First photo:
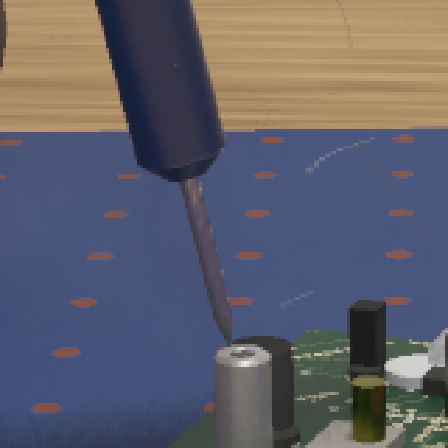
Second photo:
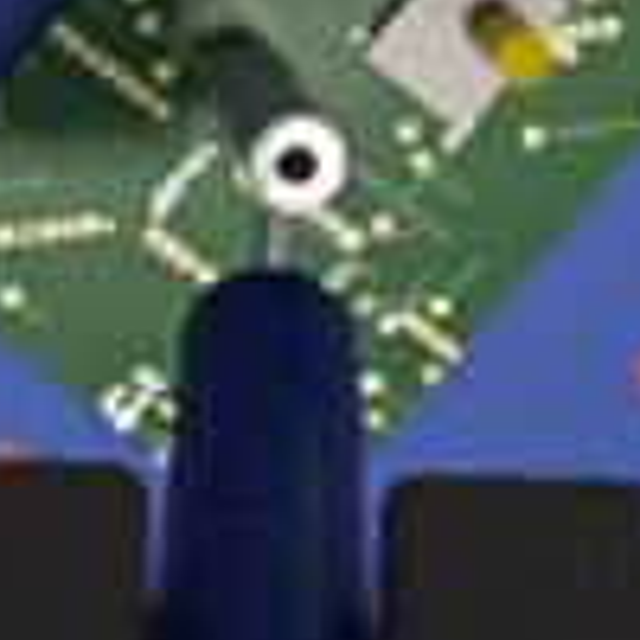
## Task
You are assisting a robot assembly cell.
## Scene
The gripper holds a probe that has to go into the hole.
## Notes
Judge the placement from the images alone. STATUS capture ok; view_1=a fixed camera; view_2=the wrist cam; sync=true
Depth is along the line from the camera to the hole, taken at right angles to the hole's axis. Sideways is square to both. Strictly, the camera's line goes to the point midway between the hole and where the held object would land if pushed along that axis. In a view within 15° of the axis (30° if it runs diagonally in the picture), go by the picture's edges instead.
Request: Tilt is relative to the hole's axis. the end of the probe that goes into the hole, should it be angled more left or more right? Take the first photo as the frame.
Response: left

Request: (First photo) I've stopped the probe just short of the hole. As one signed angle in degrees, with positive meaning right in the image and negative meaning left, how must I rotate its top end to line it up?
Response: 12°

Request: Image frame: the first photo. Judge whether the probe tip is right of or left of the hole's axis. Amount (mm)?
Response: 1 mm left

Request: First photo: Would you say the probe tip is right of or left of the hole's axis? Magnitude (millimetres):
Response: 1 mm left

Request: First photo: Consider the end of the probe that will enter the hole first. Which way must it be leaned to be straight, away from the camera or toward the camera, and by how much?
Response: Toward the camera, 3°

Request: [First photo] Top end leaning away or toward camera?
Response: toward

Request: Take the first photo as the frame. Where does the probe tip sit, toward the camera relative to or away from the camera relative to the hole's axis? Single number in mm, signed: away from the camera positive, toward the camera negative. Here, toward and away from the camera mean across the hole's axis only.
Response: -2

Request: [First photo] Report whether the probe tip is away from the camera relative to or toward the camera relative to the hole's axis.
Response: Toward
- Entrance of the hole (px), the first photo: (242, 353)
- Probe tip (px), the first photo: (230, 345)
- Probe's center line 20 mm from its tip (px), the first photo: (180, 145)
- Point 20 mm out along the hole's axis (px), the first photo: (236, 145)
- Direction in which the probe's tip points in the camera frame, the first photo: [0.23, 0.88, 0.43]
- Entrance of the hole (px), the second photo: (298, 165)
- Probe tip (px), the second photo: (273, 204)
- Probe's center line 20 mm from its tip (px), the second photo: (269, 355)
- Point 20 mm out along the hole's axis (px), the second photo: (388, 309)
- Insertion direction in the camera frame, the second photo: [-0.18, -0.24, 0.95]
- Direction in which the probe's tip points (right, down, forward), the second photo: [0.03, -0.24, 0.97]
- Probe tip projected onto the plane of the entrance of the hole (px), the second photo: (268, 195)
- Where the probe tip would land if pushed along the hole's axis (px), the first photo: (231, 360)
